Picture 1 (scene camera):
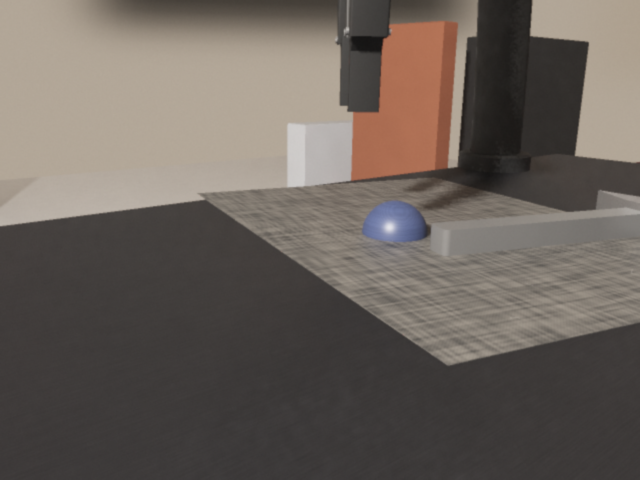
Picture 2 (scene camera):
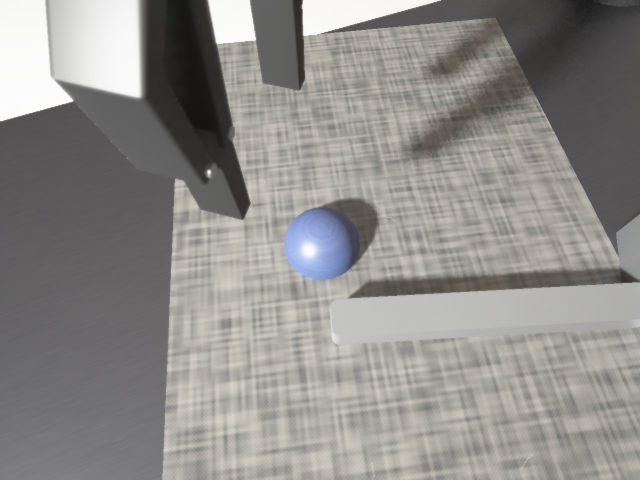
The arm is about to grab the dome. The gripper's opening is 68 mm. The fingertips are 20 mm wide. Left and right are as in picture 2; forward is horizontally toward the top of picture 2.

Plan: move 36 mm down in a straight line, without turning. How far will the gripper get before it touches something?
All the way
